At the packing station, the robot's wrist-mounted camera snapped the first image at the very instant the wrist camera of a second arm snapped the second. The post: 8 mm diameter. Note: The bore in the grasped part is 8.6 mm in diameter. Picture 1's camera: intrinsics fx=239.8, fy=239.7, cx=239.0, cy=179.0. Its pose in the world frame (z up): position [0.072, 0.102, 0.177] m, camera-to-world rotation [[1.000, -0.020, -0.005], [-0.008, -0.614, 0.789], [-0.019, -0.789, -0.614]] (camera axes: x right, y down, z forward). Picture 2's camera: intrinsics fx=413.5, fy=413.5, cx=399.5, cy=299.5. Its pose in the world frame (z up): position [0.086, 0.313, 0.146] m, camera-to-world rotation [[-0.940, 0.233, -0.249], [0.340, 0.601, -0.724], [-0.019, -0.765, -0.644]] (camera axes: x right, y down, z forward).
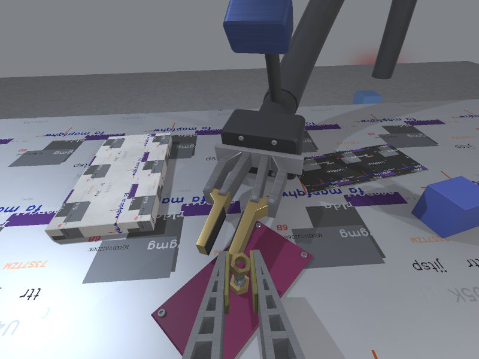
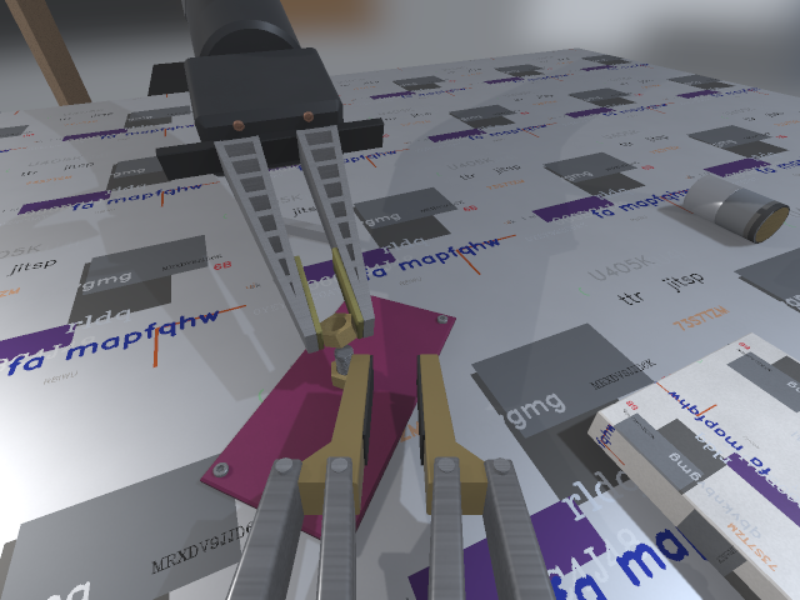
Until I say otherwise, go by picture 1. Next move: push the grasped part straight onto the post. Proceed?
No. Swing the grasped part's upper end 11 deg left and 9 deg away from the camera, pivoting on its bottom. Then push it straight on.
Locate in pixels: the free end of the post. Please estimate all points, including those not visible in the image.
(239, 273)
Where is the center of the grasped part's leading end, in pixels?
(239, 266)
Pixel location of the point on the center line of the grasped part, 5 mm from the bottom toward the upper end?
(240, 263)
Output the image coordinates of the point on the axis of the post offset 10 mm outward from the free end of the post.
(239, 265)
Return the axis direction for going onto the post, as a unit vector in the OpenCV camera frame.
[0.02, 0.79, 0.61]
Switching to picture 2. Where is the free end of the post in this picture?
(343, 350)
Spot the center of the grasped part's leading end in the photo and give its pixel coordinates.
(341, 336)
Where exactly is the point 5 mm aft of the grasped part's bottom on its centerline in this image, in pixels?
(337, 327)
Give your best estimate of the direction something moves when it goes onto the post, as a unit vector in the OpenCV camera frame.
[0.02, 0.76, 0.64]
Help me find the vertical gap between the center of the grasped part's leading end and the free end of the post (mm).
8.0 mm
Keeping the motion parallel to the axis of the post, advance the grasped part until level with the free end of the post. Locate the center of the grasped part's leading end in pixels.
(343, 350)
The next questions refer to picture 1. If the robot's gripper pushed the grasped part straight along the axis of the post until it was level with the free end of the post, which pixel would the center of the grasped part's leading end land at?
(239, 273)
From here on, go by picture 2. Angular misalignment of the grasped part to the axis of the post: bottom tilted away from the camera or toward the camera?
Toward
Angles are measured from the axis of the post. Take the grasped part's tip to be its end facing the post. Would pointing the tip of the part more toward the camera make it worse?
Yes
